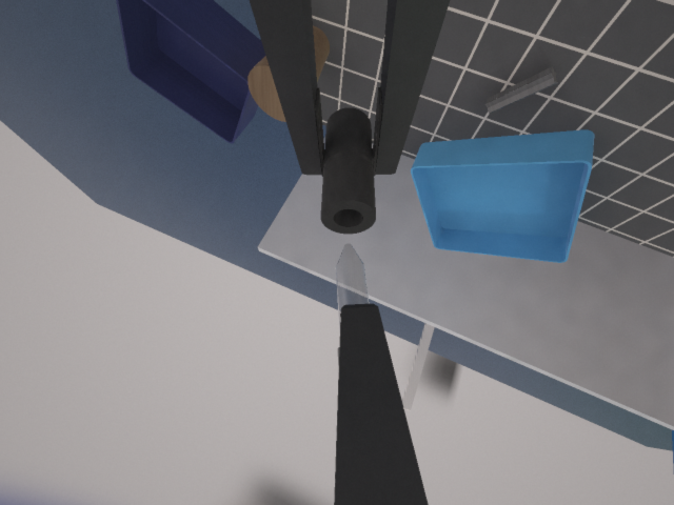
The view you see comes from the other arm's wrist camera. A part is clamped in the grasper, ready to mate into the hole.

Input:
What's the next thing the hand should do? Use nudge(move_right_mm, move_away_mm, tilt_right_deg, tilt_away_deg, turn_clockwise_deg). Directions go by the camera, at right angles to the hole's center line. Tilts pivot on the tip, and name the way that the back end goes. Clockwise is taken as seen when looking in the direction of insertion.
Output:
nudge(0.0, -4.1, -5, 0, 0)
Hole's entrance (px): (348, 218)
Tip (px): (348, 245)
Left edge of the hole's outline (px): (333, 218)
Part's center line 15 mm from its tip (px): (352, 293)
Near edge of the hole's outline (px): (348, 209)
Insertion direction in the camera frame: [0.02, -0.86, 0.51]
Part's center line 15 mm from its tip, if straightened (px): (347, 293)
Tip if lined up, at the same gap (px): (348, 237)
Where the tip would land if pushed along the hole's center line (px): (348, 226)
